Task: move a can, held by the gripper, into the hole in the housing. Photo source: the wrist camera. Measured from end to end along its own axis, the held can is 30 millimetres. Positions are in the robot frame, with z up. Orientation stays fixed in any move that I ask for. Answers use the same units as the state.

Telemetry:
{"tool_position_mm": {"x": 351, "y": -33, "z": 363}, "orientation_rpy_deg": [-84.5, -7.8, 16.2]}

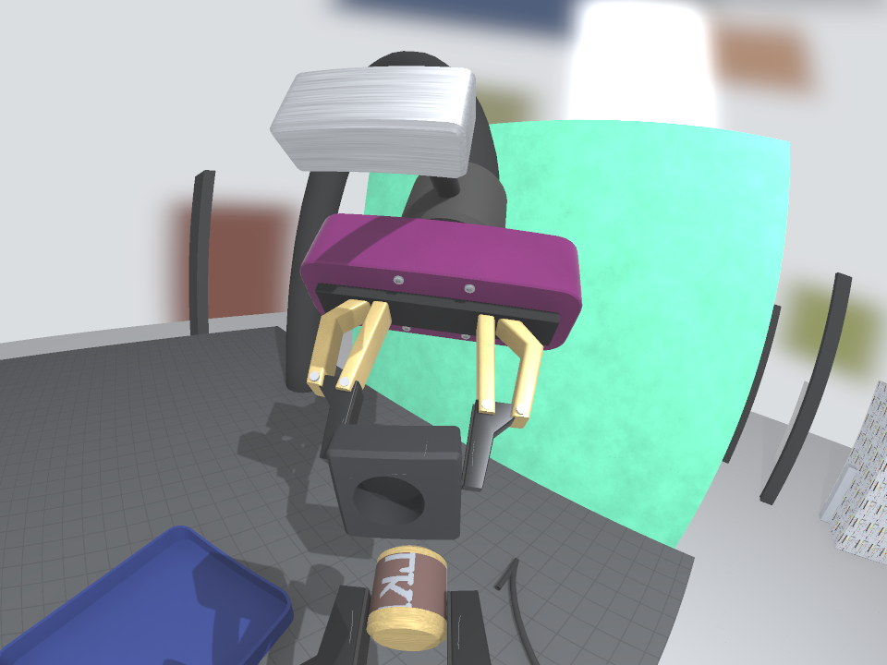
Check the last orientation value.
[-84.5, -7.8, 16.2]
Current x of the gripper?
351
